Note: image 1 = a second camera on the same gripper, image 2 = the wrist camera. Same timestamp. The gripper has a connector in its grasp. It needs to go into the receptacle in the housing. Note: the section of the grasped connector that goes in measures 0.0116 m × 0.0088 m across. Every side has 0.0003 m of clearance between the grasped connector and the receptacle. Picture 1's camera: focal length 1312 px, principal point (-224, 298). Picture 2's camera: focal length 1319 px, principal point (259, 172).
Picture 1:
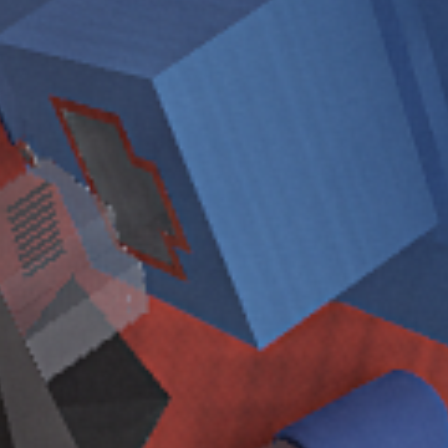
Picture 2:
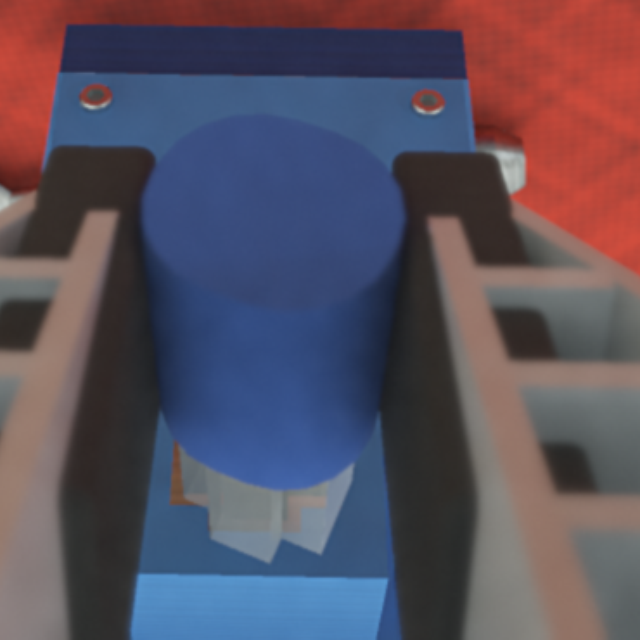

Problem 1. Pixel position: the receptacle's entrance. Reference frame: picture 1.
(117, 187)
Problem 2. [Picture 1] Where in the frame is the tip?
(92, 239)
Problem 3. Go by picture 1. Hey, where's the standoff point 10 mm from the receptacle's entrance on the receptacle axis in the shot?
(6, 263)
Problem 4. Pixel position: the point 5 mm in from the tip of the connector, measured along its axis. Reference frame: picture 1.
(33, 280)
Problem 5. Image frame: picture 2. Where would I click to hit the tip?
(268, 491)
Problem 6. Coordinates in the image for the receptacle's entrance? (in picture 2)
(256, 456)
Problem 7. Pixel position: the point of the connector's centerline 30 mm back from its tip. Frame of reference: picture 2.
(271, 278)
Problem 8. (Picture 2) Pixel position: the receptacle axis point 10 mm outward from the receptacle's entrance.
(256, 398)
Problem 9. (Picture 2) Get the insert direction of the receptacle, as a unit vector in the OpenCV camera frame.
[0.00, 0.62, 0.78]
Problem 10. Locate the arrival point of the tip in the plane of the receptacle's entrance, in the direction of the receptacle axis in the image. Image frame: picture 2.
(267, 521)
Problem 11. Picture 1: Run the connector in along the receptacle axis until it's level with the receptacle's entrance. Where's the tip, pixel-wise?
(160, 192)
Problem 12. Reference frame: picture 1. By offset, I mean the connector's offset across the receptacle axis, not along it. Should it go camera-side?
No.
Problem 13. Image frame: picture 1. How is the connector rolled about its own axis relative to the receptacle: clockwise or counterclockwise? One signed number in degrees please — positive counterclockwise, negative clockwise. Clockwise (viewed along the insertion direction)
-22
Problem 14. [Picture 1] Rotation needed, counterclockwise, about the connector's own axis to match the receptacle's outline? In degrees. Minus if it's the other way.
22
